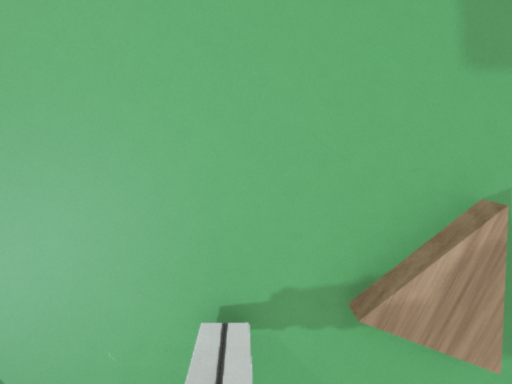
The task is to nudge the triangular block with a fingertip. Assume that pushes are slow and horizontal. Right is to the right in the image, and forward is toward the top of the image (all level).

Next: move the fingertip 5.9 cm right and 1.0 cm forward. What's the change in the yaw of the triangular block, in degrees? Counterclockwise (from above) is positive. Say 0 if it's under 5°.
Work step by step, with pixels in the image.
The push goes from (225, 332) to (376, 306).
In the image, it goes mostly right.
The center of mass is at (444, 294).
The push's line passes through the center of mass.
Pushing right, through the center of mass, slides it with almost no turn.
Answer: 0
